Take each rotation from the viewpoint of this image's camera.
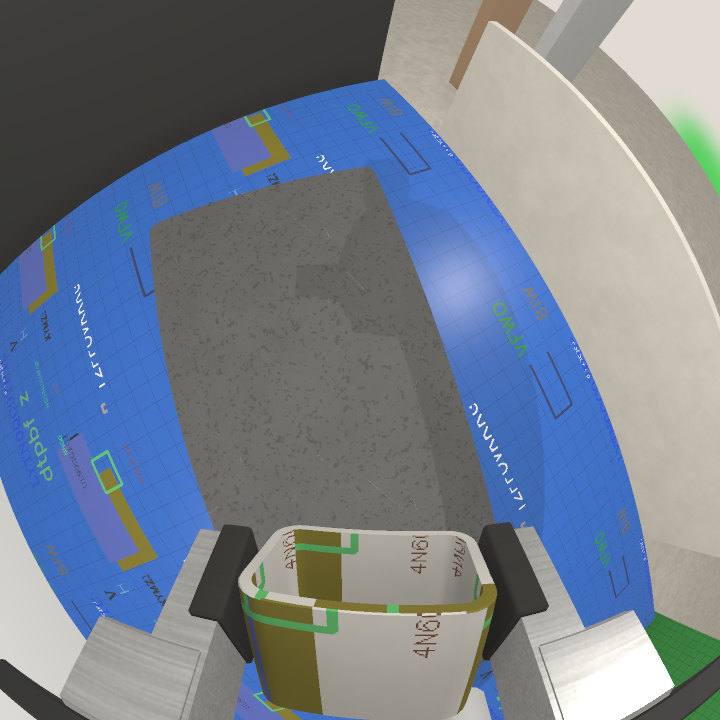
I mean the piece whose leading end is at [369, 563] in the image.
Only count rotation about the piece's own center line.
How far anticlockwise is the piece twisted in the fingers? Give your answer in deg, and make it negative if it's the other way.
-6
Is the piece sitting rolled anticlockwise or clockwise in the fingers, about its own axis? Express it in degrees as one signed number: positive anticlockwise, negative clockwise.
-6
